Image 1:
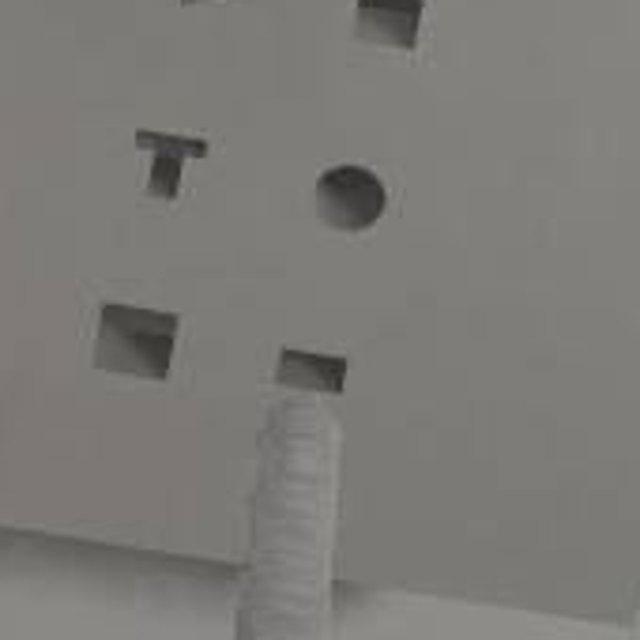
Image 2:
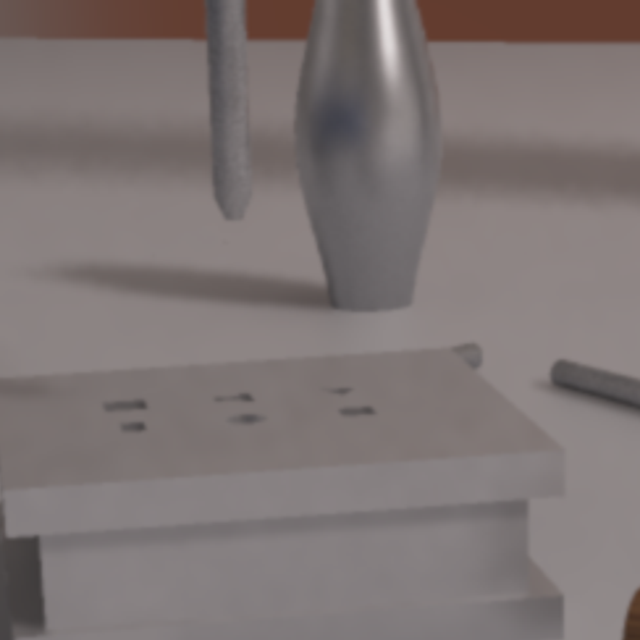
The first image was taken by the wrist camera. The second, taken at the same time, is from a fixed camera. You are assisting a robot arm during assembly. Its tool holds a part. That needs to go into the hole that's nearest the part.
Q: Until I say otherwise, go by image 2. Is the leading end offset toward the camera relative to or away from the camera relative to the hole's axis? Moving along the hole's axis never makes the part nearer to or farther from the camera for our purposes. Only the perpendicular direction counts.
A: away
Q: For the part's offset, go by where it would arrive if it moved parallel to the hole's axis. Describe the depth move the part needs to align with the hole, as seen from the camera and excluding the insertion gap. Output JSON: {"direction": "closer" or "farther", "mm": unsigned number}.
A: {"direction": "closer", "mm": 1.7}
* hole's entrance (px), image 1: (348, 198)
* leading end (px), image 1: (302, 405)
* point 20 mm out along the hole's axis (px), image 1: (336, 383)
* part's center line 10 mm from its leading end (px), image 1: (291, 524)
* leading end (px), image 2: (233, 219)
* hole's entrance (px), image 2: (245, 419)
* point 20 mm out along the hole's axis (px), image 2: (238, 242)
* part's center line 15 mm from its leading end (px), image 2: (228, 80)
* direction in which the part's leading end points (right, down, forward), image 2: [0.05, 0.94, 0.34]
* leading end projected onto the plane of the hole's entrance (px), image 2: (241, 416)
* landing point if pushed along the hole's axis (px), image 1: (321, 196)
